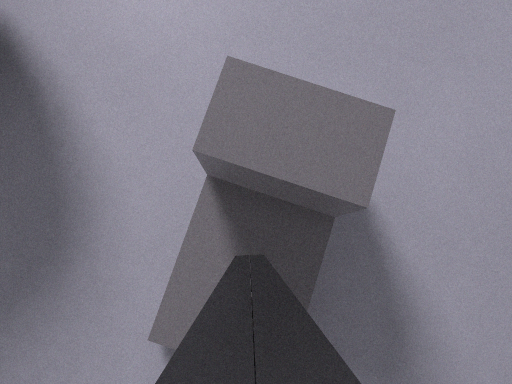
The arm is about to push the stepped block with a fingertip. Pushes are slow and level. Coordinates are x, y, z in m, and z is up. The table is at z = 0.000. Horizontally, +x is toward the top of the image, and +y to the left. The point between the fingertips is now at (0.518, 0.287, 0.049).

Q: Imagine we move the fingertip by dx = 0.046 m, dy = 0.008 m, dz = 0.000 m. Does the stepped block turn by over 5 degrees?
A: Yes

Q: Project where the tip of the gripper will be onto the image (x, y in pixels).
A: (226, 127)

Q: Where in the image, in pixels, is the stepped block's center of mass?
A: (270, 198)
